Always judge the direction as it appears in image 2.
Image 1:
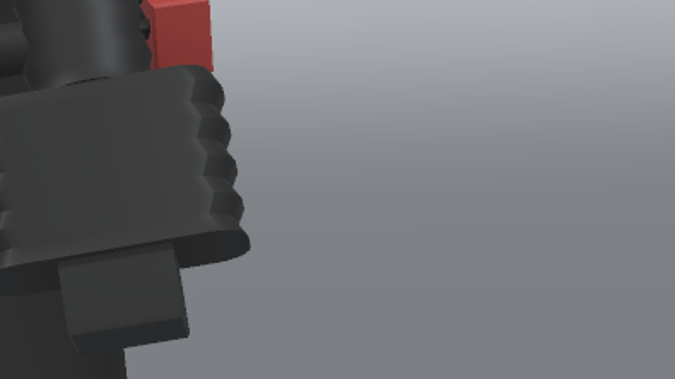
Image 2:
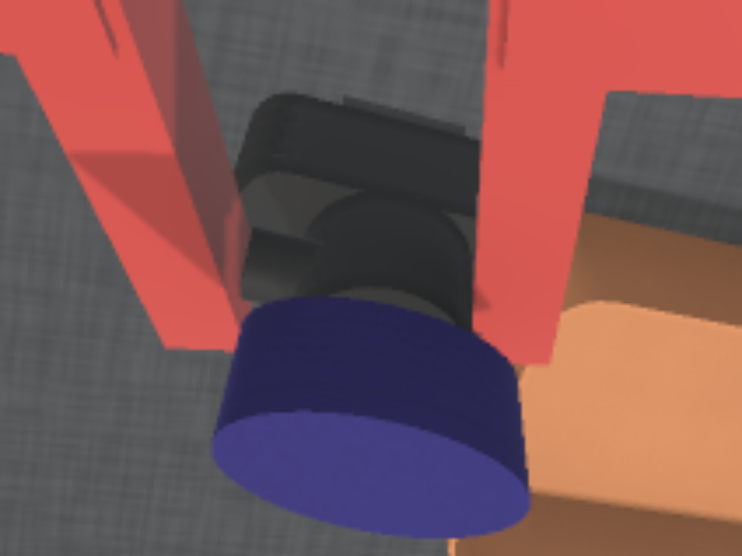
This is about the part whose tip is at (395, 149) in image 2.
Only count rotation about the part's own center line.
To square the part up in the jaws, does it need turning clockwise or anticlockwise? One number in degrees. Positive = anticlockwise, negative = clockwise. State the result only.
12
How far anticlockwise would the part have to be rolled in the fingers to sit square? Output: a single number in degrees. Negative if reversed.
12
